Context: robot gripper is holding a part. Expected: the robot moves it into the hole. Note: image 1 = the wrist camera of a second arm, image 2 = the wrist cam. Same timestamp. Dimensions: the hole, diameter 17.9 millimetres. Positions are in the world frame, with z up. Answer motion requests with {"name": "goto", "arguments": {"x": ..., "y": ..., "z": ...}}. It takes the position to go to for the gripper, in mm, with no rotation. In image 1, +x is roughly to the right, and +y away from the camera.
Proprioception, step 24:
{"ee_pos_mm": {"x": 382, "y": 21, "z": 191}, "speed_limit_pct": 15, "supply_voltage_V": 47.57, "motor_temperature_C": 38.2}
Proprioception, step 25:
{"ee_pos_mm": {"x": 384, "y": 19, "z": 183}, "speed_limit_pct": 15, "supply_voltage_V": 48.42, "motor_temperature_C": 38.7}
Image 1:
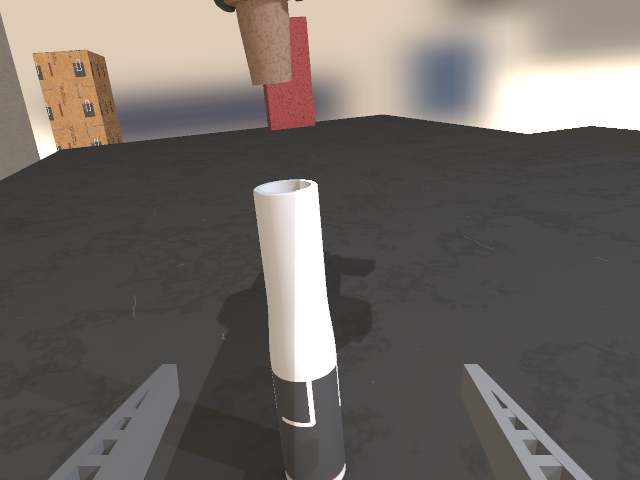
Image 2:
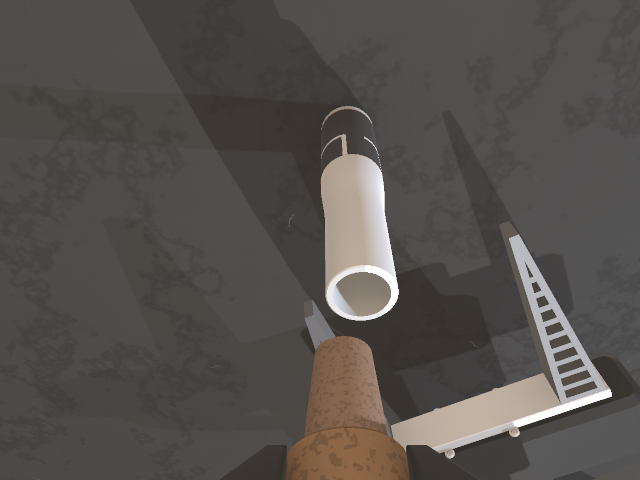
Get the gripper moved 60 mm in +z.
{"name": "goto", "arguments": {"x": 384, "y": 19, "z": 243}}
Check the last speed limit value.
15%
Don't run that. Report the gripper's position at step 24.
{"x": 382, "y": 21, "z": 191}
